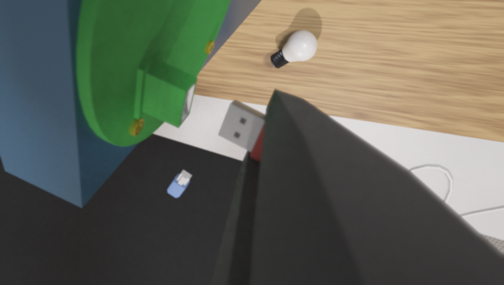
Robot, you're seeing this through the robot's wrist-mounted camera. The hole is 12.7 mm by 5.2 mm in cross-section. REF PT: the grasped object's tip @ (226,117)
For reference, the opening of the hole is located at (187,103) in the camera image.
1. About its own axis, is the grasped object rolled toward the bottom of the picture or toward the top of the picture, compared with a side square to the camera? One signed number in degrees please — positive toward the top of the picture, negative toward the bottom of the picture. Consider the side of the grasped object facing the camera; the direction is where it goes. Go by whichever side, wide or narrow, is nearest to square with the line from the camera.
-28
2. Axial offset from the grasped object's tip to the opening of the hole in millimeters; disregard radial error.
12.8 mm
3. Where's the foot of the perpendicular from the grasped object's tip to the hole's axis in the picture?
(224,120)
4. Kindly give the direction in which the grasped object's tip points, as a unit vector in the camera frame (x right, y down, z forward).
[-0.89, -0.45, 0.10]
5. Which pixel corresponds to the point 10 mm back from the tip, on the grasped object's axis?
(254,131)
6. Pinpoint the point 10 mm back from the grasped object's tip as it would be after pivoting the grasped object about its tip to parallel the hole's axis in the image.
(255,130)
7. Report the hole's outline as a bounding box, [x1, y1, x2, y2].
[181, 83, 194, 122]
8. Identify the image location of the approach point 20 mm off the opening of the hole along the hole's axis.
(245,129)
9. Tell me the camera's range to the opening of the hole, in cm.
12.0 cm
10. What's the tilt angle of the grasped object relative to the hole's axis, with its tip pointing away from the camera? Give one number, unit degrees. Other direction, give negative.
3
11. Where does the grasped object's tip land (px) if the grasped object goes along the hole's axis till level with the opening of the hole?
(189,100)
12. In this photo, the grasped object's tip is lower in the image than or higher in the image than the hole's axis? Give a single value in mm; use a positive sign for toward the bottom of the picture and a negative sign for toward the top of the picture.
-1.1
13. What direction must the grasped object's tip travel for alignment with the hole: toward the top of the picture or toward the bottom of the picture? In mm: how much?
down, 1.1 mm
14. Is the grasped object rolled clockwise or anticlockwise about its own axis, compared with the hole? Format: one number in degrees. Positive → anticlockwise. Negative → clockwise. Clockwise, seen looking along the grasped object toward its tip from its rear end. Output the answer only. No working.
-14
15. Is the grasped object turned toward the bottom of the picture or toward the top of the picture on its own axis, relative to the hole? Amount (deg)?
up, 14 deg
